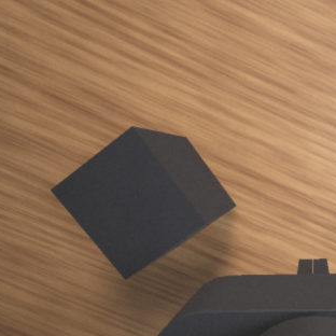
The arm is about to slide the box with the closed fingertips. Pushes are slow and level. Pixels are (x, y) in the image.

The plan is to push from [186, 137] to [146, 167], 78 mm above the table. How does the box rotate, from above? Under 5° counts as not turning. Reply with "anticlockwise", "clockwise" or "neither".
anticlockwise
